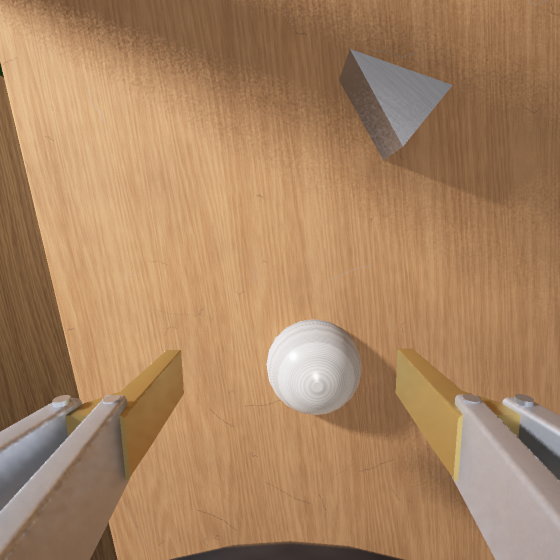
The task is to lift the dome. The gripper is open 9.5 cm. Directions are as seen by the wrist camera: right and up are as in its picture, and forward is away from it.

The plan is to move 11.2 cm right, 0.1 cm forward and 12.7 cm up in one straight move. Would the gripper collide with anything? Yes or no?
No
